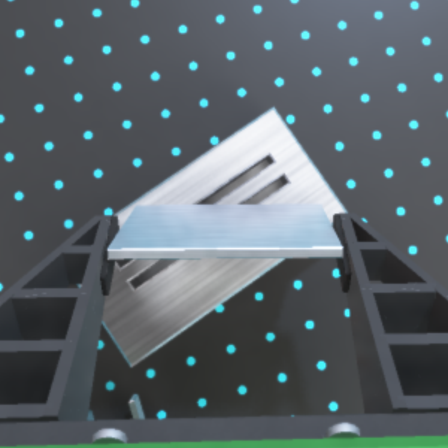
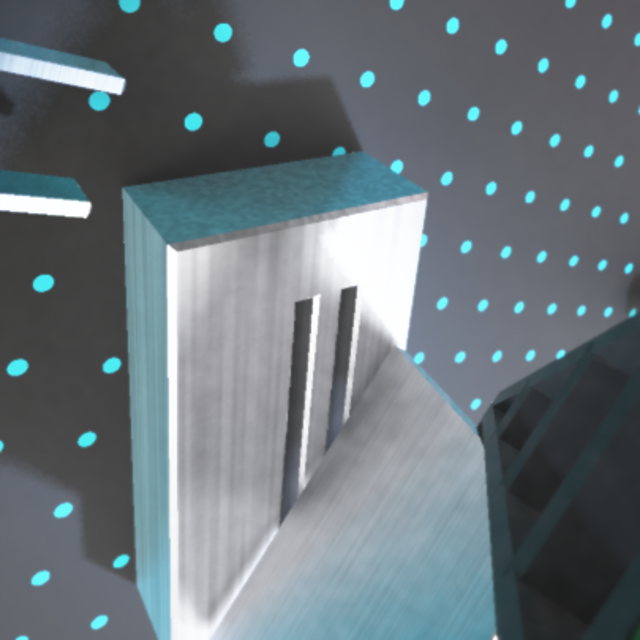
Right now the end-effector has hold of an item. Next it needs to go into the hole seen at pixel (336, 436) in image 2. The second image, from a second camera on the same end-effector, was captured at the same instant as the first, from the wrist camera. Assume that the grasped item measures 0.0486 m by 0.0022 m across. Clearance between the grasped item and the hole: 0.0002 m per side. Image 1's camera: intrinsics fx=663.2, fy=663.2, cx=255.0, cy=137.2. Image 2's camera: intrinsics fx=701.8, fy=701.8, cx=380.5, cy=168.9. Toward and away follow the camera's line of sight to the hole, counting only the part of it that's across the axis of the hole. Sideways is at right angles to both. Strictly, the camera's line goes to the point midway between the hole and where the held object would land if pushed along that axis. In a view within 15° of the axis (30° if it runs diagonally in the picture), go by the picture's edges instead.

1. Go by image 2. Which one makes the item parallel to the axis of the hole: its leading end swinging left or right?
Left

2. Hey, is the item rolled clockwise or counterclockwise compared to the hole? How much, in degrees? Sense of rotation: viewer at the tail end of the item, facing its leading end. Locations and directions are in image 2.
Clockwise, 34°

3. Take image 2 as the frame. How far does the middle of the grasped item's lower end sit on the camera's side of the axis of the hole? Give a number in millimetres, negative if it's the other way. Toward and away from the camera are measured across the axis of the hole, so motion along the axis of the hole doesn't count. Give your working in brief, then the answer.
Leading end at (307, 492), hole at (336, 436)
Gap along the axis ≈ 0.9 mm
Pushed straight in, it lands at (304, 488)
Its miss has a component of 17.9 px farther from the camera
Scale that way ≈ 4.21 px/mm
Offset = 17.9 / 4.21 = 4.3 mm
Answer: -4.3

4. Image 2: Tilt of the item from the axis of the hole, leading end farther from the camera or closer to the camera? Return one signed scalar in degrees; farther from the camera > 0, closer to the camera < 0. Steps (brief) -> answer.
If it were straight, the item would be seen about 56° from end-on
It's seen about 42° from end-on
Its tail end leans 56 - 42 = 14° closer to the camera, so its leading end points farther from the camera
Answer: 14
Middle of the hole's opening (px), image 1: (195, 210)
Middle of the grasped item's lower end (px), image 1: (229, 208)
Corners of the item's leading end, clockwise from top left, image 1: (136, 204), (321, 203), (321, 211), (136, 213)
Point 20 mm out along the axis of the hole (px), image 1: (191, 208)
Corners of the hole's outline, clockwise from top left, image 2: (343, 291), (360, 286), (330, 554), (316, 562)
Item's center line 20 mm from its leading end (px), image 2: (360, 602)
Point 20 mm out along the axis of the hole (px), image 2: (422, 542)
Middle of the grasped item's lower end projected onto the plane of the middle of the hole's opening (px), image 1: (229, 208)

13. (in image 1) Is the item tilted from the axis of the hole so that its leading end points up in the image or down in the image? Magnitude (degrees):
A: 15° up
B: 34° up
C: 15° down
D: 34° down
A

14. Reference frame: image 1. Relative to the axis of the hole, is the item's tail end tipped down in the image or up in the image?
Down
